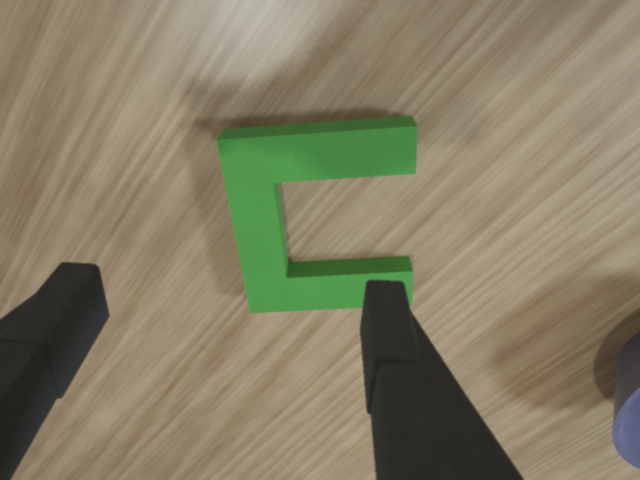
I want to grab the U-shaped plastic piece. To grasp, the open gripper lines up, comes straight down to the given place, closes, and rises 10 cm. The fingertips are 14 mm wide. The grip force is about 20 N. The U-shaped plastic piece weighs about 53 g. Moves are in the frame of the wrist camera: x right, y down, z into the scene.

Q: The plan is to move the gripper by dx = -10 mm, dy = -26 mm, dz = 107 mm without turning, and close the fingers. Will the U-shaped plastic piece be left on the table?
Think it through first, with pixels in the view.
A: Open fingertips: [183, 212] and [320, 220]
Their height above the table: 4 mm
Way in: clear.
The fingers overlap it by 10 mm from their tips.
Width at the pads: 22 mm
Once gripped, the pads press on it about 5° from head-on.
Weight: about 53 g
Center of mass: [308, 224], 24 mm horizontally from the middle of where it's gripped
The pads can hold that.
Answer: No.

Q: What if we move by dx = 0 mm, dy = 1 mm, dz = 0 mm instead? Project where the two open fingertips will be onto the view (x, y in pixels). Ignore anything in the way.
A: [105, 295] and [362, 310]

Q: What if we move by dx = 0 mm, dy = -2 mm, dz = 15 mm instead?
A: [128, 280] and [357, 293]
